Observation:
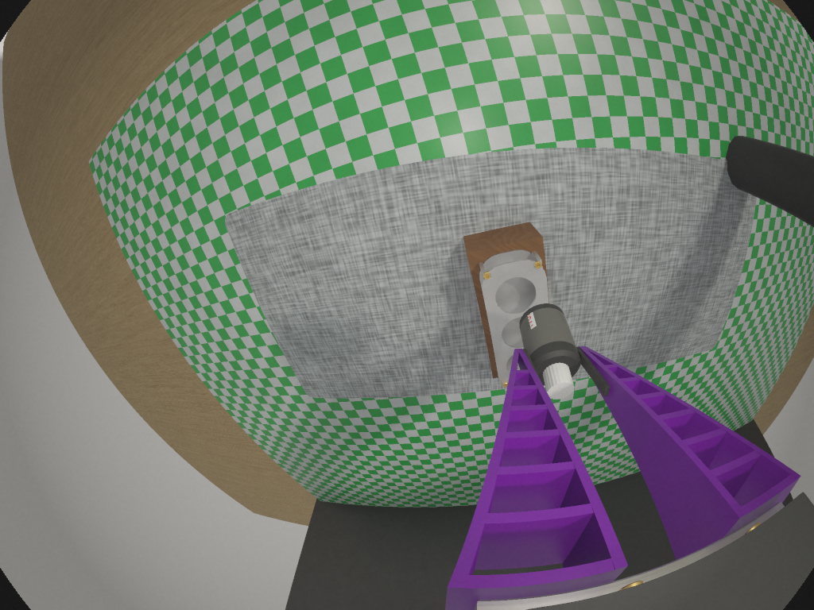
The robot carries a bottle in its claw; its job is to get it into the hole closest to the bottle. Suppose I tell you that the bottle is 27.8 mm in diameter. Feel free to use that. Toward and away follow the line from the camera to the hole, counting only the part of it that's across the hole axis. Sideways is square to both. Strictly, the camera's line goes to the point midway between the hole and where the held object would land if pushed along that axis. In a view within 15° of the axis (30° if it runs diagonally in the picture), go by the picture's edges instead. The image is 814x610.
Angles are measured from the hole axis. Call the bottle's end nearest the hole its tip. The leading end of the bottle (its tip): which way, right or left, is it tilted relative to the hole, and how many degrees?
Right, 4.2°

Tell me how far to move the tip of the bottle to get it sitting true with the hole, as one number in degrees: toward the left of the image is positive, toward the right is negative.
4.2°

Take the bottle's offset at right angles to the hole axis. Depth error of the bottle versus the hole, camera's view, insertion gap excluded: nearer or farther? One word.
nearer

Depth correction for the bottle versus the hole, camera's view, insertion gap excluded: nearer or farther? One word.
farther

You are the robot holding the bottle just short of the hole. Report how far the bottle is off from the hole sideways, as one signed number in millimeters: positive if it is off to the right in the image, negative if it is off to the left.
+9.6 mm

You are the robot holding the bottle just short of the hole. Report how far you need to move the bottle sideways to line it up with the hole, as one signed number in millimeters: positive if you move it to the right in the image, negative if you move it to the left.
-9.6 mm

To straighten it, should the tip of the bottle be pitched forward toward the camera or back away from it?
The tip should be pitched back away from the camera.

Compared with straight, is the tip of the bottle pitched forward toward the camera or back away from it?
The tip is pitched forward toward the camera.
